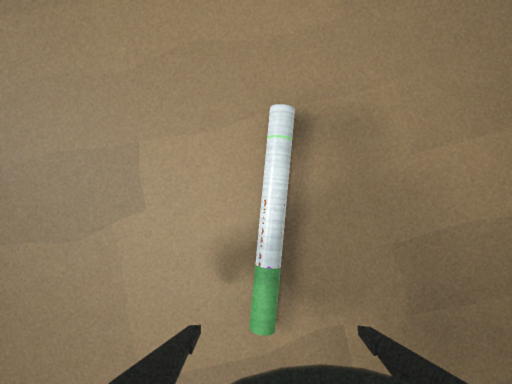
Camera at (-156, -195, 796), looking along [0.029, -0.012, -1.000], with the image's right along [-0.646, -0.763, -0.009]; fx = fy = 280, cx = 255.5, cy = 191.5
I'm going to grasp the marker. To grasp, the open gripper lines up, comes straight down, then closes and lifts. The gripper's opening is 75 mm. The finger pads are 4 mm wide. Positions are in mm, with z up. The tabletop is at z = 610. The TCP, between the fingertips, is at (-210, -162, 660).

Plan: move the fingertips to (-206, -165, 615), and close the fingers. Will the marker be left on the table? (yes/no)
no
